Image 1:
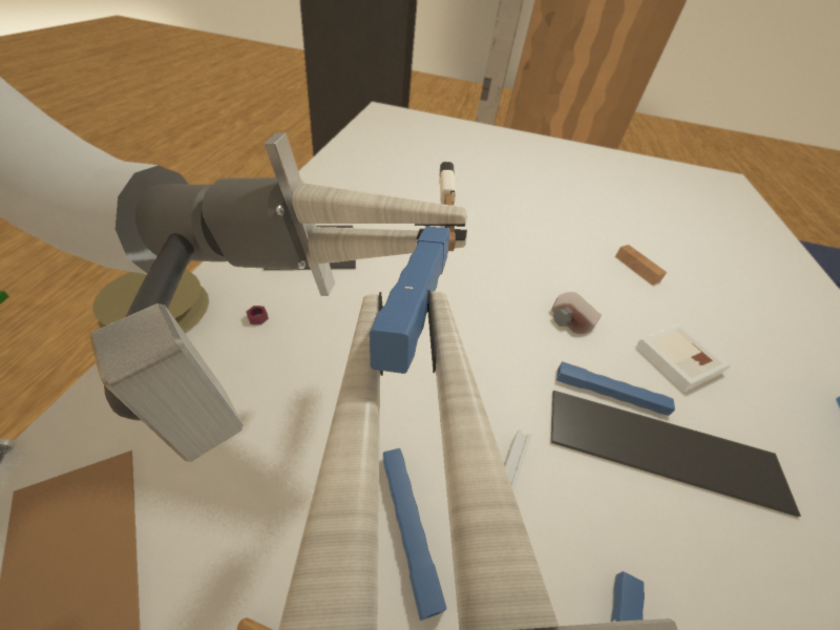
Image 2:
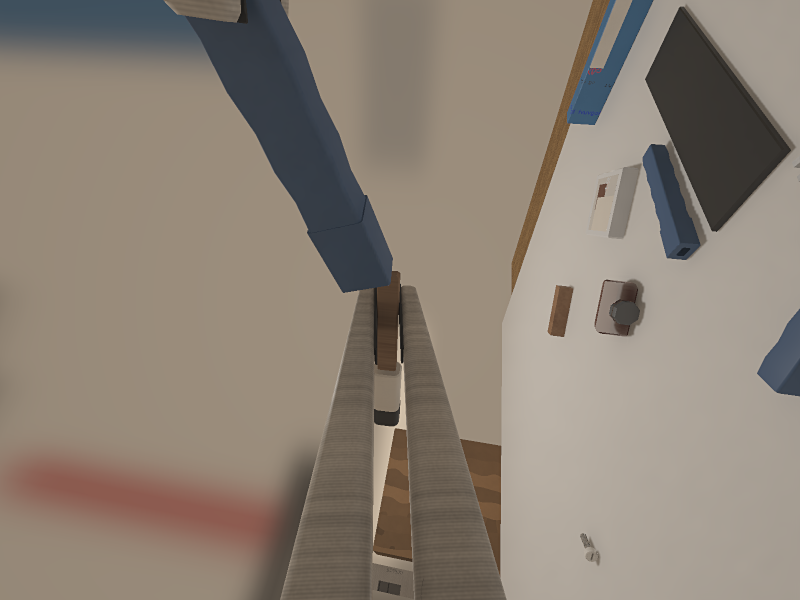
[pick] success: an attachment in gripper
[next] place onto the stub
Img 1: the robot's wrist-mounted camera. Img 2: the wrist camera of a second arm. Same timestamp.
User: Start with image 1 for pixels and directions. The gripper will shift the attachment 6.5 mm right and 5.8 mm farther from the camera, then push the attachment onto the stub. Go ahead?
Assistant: Not yet. Swing the attachment's rear end 7° right and 18° farther from the camera, pivoting on its leading end. Roll it 3° clockwise, as seen from its rear end. Then make that move, and slide it straight on.
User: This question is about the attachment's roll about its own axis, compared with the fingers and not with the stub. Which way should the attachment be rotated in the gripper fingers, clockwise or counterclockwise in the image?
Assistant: Counterclockwise
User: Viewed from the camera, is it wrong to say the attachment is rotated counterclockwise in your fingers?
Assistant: Yes
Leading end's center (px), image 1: [436, 242]
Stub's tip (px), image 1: [450, 246]
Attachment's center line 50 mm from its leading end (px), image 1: [418, 284]
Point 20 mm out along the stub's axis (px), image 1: [452, 273]
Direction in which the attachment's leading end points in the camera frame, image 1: [0.17, -0.47, 0.87]
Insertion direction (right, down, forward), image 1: [0.02, -0.72, 0.69]
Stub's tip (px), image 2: [388, 272]
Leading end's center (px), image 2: [368, 275]
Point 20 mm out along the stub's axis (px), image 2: [389, 212]
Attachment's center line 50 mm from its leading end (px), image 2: [277, 93]
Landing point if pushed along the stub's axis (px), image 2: [368, 285]
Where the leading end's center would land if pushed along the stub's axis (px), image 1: [436, 237]
